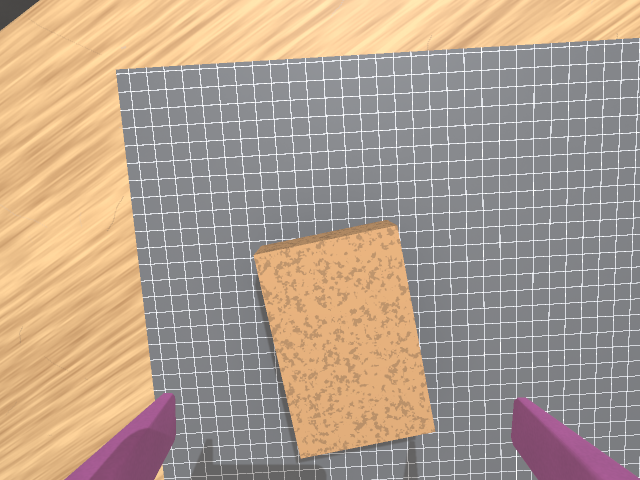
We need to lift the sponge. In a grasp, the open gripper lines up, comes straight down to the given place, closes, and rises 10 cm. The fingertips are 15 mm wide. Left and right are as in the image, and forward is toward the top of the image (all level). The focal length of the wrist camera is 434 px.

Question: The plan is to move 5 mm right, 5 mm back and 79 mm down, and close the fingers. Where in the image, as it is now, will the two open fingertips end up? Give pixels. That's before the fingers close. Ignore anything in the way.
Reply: (238, 336) and (448, 339)

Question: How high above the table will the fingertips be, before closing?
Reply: 18 mm

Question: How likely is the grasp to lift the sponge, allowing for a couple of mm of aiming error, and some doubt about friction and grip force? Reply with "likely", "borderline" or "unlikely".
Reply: likely

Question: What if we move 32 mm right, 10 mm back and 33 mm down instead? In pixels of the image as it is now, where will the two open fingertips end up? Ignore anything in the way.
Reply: (289, 392) and (554, 395)

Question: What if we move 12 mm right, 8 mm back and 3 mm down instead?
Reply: (218, 433) and (545, 437)

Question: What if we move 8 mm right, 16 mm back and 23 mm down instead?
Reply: (221, 422) and (503, 425)
